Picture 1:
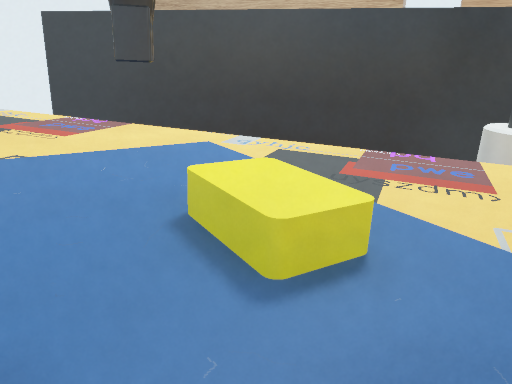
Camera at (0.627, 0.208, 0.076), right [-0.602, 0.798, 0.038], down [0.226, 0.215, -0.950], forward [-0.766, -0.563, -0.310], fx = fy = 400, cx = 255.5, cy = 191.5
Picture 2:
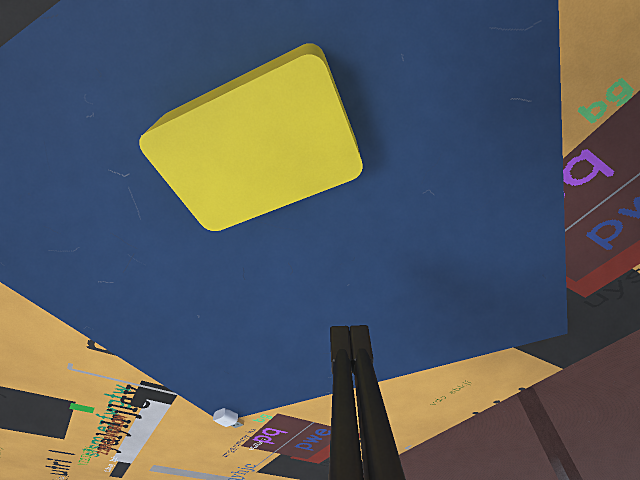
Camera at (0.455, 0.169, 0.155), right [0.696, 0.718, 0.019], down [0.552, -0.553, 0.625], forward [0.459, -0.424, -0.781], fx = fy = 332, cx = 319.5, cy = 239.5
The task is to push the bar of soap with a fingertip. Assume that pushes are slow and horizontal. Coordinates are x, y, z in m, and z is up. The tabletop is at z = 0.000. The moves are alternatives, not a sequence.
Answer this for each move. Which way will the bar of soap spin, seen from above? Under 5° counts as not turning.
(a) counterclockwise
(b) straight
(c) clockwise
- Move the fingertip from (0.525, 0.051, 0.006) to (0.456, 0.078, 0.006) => c
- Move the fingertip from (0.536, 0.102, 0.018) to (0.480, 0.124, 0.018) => a
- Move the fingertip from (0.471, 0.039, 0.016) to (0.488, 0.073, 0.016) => a
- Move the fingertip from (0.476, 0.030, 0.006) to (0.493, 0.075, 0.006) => a
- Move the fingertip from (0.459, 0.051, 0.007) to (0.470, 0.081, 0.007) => b
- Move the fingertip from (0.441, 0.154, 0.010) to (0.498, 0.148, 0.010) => c
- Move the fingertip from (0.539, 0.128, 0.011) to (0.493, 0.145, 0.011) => a
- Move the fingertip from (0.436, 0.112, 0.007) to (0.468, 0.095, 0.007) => a
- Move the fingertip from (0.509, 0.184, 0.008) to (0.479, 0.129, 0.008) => a
